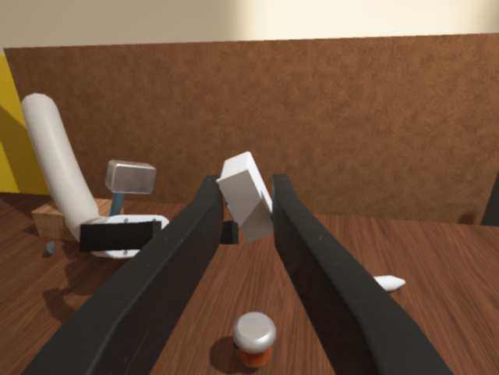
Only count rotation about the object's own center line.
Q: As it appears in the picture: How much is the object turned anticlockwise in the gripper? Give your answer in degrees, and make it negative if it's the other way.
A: 22

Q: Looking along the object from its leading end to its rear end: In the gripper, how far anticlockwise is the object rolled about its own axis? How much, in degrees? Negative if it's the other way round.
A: -22

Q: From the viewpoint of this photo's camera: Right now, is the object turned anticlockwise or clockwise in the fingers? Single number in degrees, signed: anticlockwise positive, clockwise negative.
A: 22
